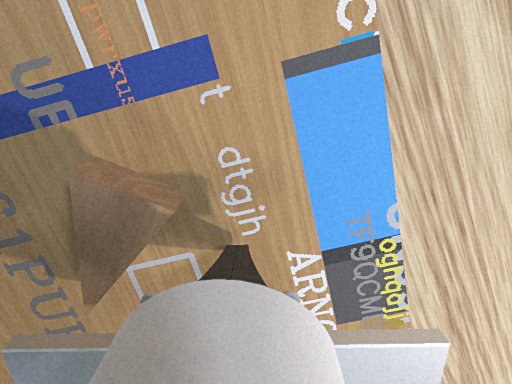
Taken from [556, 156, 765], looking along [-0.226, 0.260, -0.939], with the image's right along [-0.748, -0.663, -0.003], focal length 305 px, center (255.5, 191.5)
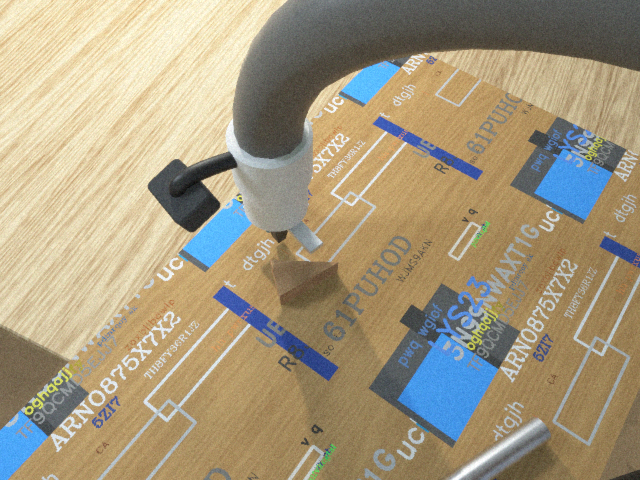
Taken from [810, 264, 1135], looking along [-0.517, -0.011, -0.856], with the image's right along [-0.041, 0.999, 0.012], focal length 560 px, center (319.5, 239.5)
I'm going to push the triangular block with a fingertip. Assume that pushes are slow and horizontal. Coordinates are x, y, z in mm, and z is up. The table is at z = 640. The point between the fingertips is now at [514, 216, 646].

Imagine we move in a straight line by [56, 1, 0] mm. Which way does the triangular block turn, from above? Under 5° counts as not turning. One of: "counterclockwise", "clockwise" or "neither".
counterclockwise
